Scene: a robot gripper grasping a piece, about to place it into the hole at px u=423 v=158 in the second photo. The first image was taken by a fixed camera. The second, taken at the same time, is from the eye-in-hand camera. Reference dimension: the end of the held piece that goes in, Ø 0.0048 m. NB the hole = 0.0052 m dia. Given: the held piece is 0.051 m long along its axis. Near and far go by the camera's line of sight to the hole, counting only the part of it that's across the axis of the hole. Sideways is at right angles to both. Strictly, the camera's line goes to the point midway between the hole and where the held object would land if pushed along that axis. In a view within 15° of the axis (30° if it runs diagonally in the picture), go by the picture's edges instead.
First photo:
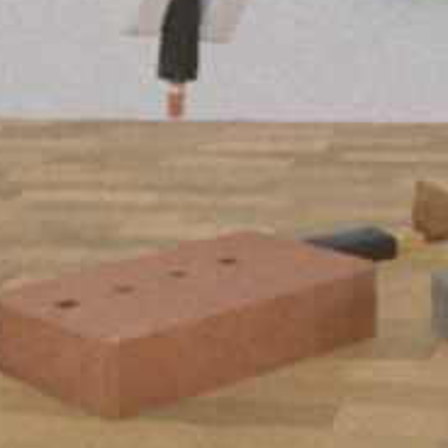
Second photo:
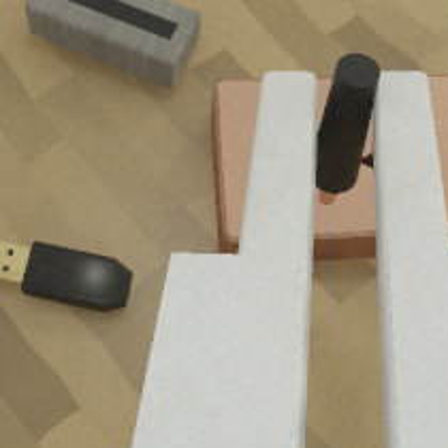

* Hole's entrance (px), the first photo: [124, 289]
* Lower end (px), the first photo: [175, 116]
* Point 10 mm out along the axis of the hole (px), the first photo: [122, 252]
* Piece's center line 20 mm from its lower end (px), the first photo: [179, 49]
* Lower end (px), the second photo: [326, 197]
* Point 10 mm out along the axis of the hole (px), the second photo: [431, 144]
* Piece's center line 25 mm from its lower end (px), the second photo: [340, 141]
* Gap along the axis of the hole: 37.3 mm
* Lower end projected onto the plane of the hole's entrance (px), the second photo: [306, 248]
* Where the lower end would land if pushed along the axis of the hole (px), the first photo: [180, 240]

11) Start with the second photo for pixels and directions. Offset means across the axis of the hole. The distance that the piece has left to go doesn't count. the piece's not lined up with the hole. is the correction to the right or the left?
to the right

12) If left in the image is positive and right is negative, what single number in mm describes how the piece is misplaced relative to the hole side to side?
+19.7 mm

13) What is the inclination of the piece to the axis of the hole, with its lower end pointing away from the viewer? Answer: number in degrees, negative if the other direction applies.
-6

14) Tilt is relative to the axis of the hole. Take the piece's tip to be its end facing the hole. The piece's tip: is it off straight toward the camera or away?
Toward, by 6°.

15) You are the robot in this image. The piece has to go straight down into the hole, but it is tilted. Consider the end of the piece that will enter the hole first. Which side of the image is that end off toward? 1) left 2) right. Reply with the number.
2

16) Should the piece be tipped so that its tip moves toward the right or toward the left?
Its tip should move toward the left.

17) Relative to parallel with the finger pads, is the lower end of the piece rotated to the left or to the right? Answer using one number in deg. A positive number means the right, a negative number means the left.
-8

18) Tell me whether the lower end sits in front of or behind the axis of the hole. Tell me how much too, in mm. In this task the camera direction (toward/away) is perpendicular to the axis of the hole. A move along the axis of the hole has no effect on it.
In front, 45.3 mm

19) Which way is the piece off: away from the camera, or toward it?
toward
